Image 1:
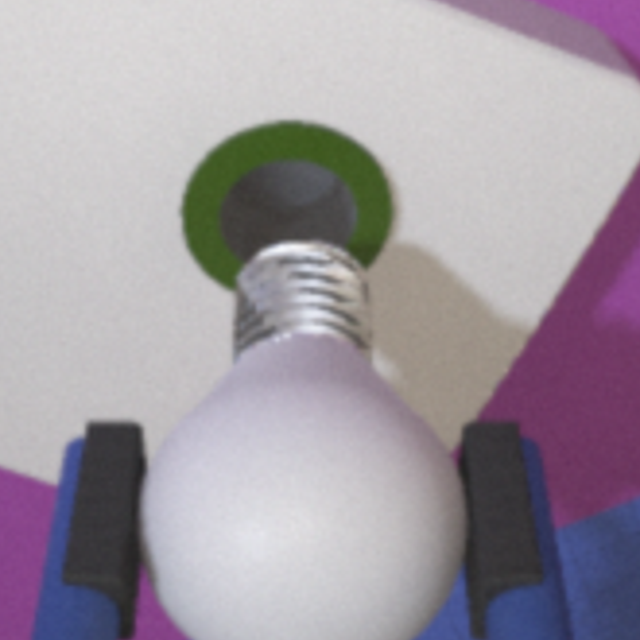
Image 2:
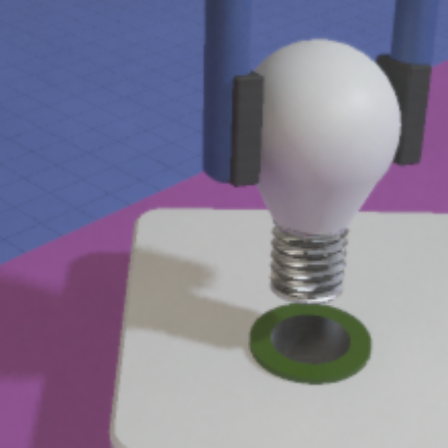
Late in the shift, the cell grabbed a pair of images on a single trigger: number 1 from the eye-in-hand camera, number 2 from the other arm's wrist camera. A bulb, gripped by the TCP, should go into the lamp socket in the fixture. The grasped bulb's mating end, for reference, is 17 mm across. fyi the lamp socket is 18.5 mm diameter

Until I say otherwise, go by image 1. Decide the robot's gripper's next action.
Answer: Swing the bulb's tail end 6 degrees right and 8 degrees towards the camera, pivoting on its leading end. Move the bulb 0.6 mm left and 2.4 mm towards the camera. Then slide it straight in.
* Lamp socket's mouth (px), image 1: (287, 219)
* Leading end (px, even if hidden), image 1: (302, 286)
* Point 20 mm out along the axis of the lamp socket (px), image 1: (300, 305)
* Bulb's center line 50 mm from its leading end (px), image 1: (302, 622)
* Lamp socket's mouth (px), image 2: (310, 338)
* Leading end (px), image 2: (306, 289)
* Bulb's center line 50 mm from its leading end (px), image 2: (322, 64)
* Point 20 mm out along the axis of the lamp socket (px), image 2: (317, 266)
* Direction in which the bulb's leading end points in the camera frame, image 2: [-0.07, 0.90, 0.44]
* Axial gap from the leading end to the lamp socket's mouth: 12.6 mm
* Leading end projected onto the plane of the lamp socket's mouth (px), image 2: (302, 333)
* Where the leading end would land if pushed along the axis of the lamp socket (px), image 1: (294, 233)
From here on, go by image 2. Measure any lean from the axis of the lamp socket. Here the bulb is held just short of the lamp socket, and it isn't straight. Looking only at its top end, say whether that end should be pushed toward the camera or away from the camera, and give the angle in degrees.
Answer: Toward the camera, 10°
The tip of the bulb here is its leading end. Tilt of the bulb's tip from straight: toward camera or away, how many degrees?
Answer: Toward, 10°
